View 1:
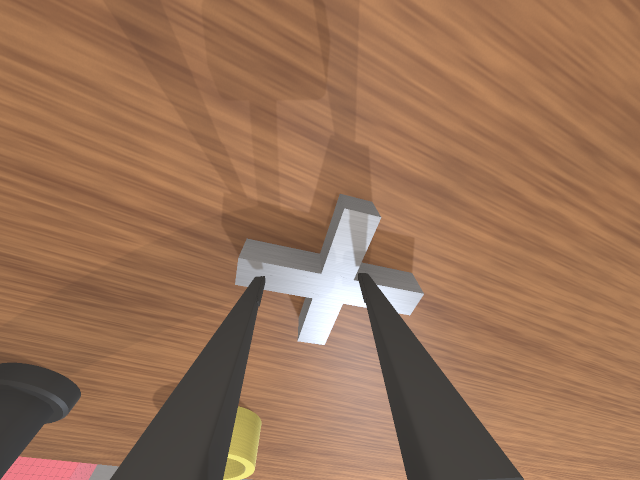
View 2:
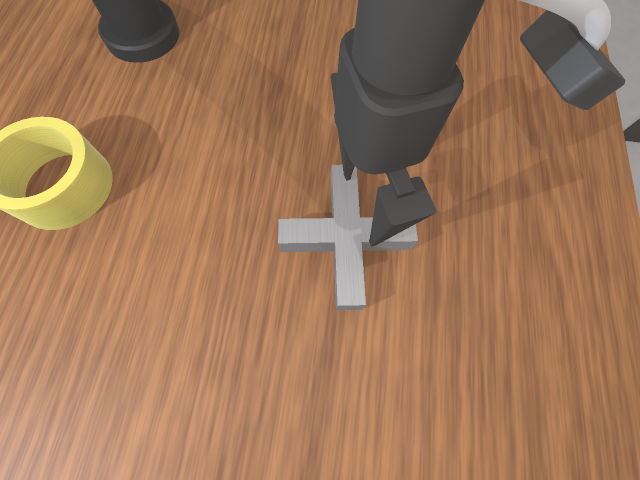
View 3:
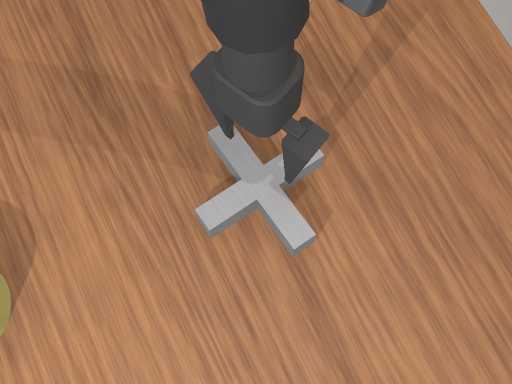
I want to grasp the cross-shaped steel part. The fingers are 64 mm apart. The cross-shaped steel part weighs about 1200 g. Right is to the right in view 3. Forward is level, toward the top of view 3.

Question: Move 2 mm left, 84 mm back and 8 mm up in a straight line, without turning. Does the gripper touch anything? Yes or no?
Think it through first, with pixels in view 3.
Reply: Path of the gripper's tip: (258, 157) to (256, 243)
Height above the table: 30 mm to 38 mm
Nothing is in the way.
Answer: No
